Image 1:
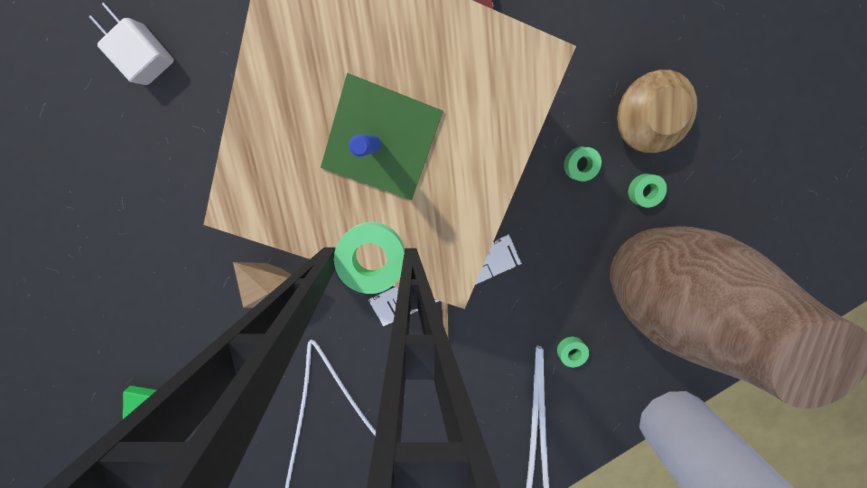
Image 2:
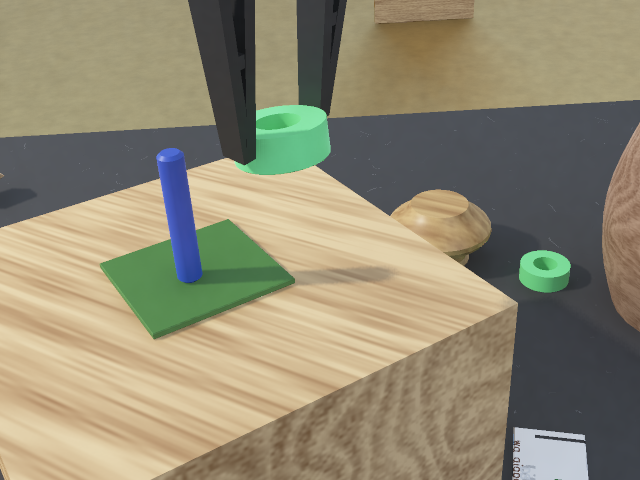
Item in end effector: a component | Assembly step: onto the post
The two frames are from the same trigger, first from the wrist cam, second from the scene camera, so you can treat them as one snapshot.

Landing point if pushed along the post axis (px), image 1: (374, 248)

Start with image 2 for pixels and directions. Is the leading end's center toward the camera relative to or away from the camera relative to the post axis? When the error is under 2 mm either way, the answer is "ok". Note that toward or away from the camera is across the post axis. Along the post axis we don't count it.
Toward

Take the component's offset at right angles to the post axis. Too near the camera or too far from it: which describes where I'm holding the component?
Too near the camera.
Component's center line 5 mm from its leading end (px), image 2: (280, 138)
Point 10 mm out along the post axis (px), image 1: (354, 146)

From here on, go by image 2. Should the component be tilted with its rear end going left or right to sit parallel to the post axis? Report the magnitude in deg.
Right, 3°
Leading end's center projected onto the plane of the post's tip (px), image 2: (284, 181)
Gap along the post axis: 8 mm
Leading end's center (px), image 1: (372, 254)
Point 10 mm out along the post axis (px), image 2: (164, 121)
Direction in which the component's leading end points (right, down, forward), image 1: [-0.06, -0.17, 0.98]
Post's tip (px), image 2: (169, 152)
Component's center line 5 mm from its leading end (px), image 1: (370, 257)

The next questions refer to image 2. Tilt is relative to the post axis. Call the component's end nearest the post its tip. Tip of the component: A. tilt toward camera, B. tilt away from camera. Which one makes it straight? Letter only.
B

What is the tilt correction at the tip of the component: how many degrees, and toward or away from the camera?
5° away from the camera
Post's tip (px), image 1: (359, 145)
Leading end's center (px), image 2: (282, 156)
